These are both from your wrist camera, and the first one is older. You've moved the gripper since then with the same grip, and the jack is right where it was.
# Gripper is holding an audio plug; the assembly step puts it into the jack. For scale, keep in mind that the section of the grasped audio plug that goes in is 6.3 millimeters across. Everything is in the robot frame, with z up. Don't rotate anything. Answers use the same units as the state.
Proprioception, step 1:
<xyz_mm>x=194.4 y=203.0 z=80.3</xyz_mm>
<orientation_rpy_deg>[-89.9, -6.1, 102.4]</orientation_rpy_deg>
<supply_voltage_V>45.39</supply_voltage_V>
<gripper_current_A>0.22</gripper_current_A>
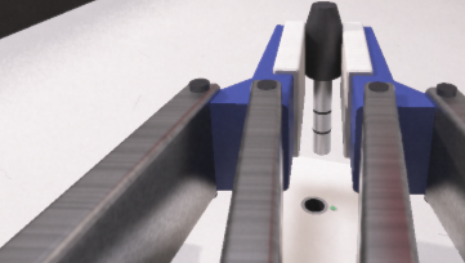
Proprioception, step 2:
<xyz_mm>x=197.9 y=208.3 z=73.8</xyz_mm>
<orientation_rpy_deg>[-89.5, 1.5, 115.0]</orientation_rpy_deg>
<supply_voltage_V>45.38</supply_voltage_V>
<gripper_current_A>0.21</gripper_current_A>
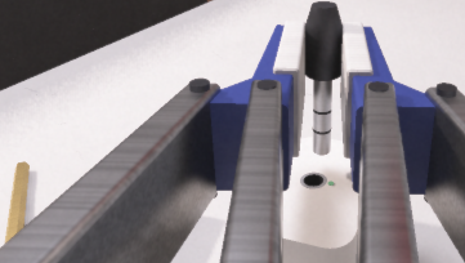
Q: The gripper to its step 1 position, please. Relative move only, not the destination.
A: x=-3.5 y=-5.3 z=6.5

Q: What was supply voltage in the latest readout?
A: 45.38 V

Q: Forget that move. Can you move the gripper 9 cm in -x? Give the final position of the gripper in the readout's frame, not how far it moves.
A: x=107.9 y=208.3 z=73.8
